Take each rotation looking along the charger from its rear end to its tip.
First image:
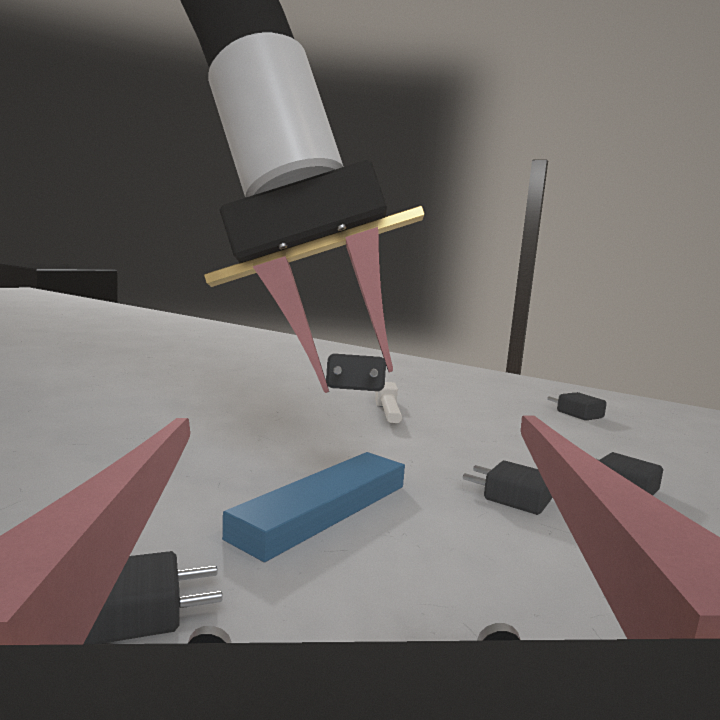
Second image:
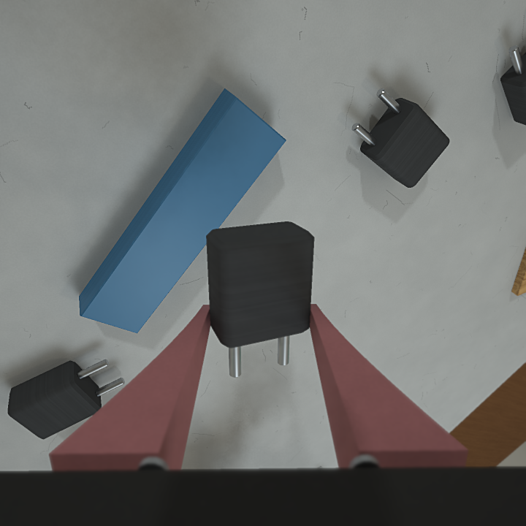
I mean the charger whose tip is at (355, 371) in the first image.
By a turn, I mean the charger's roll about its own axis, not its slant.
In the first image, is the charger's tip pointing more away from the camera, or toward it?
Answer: toward
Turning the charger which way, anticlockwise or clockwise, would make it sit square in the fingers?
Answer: clockwise
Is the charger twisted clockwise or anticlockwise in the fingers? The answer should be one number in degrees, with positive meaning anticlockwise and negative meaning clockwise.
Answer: 22.0
